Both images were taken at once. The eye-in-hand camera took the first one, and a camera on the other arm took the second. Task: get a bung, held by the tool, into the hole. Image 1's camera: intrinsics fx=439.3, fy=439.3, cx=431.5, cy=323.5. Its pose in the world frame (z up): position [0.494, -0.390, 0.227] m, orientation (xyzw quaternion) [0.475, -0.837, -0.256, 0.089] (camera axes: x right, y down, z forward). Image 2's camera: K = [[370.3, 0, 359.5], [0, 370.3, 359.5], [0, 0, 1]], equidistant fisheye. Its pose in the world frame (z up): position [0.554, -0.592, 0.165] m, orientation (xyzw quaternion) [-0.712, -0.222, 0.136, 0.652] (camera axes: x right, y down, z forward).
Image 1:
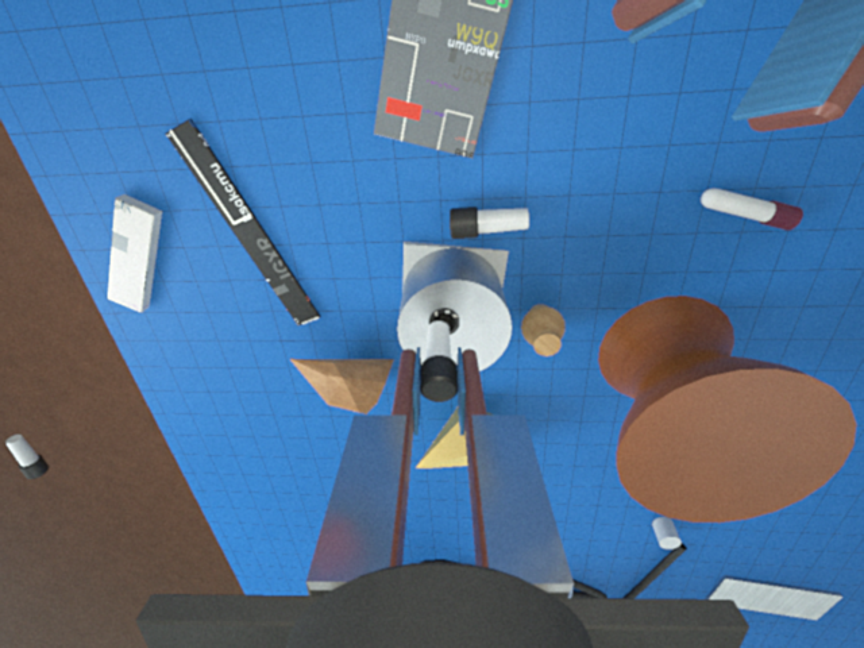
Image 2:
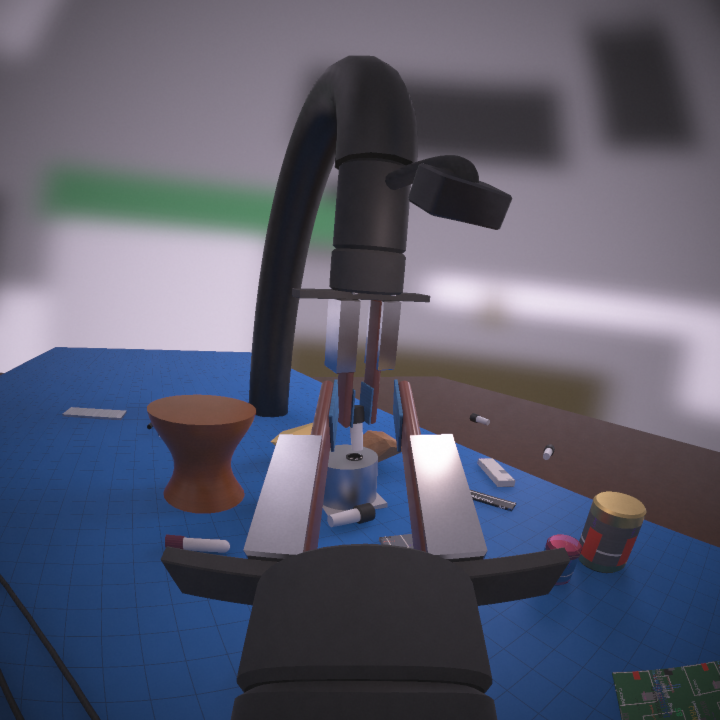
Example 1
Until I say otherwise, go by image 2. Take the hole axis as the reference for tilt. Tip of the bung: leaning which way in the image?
Right
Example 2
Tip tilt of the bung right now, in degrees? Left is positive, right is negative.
-4°
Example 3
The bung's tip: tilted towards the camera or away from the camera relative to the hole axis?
Towards
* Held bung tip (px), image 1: (438, 329)
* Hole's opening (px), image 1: (444, 322)
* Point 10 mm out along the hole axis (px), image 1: (444, 334)
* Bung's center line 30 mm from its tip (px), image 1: (439, 375)
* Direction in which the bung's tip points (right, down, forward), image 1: [0.00, -0.64, 0.77]
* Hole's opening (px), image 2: (354, 456)
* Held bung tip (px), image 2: (357, 449)
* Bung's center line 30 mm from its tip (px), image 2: (355, 416)
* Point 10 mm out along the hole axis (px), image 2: (354, 445)
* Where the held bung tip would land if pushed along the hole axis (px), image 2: (357, 455)
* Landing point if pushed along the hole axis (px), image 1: (438, 322)
